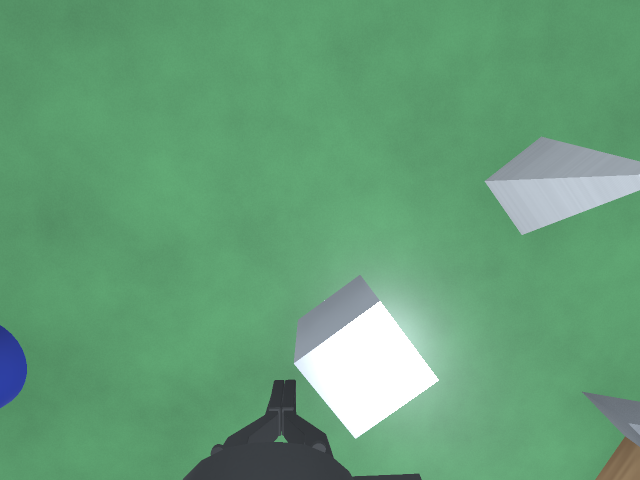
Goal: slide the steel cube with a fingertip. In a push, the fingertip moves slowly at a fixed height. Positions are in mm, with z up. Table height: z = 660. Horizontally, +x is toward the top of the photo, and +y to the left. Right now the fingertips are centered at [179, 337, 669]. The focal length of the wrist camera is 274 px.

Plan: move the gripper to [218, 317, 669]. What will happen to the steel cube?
It slides, and turns clockwise by about 25° (seen from above).

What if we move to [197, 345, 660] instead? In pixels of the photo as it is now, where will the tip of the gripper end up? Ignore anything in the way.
[272, 355]

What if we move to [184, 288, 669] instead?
[370, 382]

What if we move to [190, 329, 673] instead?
[298, 378]

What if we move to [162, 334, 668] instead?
[291, 418]

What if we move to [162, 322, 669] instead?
[311, 418]
